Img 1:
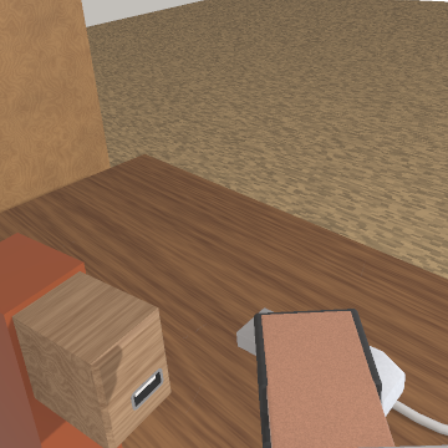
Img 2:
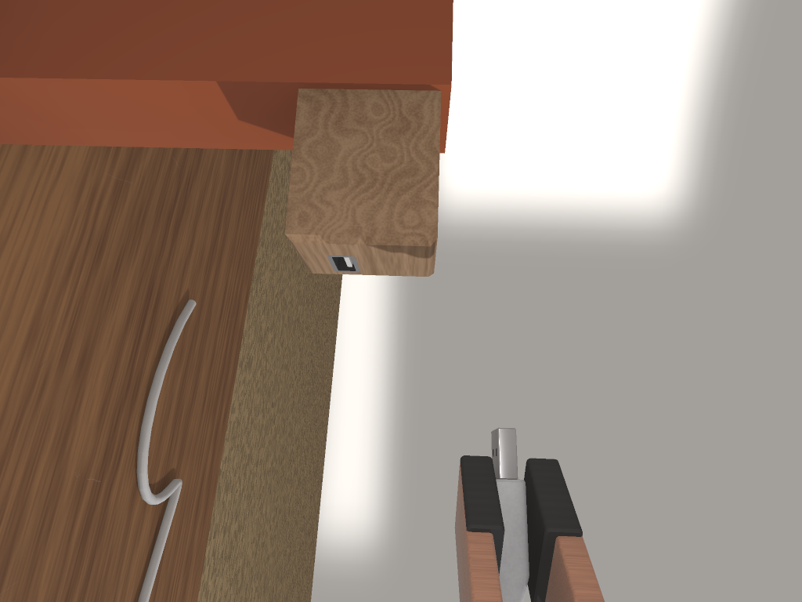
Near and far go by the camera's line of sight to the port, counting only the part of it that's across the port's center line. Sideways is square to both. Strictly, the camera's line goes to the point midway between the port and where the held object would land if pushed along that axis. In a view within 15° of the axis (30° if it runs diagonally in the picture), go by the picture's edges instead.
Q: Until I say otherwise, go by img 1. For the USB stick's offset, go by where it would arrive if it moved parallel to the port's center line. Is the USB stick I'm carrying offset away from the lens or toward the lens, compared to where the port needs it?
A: It's offset toward the lens.

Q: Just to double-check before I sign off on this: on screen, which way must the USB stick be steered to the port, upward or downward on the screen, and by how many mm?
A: Downward, 28.3 mm

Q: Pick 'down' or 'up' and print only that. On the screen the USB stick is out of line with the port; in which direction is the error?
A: up

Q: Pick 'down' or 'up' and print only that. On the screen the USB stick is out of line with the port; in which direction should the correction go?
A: down

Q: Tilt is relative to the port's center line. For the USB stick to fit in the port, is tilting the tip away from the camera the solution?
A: No

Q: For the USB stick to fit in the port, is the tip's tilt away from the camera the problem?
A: Yes

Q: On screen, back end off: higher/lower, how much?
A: Lower, 2°

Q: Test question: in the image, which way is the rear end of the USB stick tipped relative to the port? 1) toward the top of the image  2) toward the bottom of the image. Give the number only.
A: 2

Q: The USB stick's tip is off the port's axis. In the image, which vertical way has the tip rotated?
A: Up
